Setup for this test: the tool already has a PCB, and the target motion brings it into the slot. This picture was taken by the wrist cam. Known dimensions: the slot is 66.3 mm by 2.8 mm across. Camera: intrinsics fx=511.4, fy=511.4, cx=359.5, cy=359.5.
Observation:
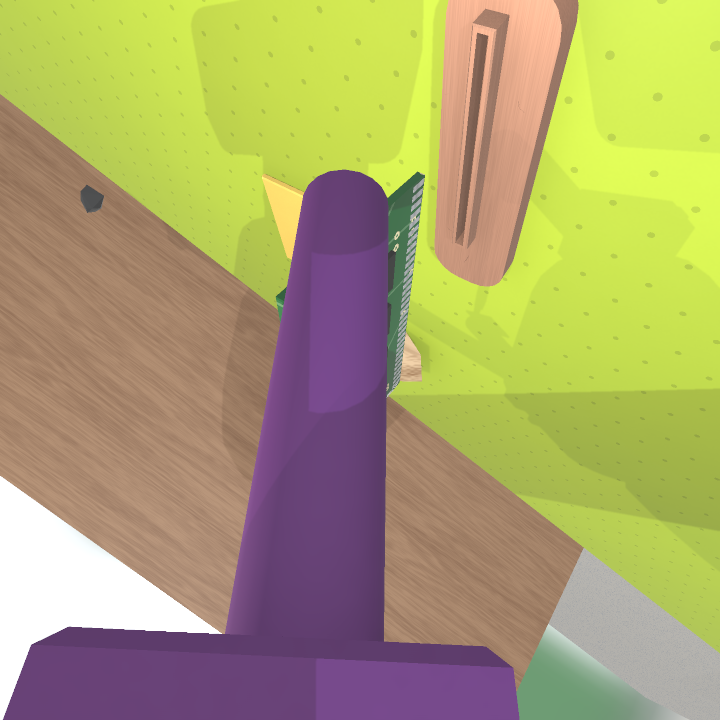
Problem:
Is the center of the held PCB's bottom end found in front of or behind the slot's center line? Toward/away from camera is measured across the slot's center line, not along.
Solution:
in front
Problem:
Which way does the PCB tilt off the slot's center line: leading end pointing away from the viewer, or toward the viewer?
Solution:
away
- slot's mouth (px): [468, 161]
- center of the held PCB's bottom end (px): [407, 299]
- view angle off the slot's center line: 47°
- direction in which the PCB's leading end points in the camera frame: [0.58, -0.65, 0.49]
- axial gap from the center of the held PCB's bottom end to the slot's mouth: 4.59 cm
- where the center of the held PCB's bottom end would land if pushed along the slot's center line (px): [500, 173]
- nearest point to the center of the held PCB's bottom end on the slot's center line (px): [373, 283]
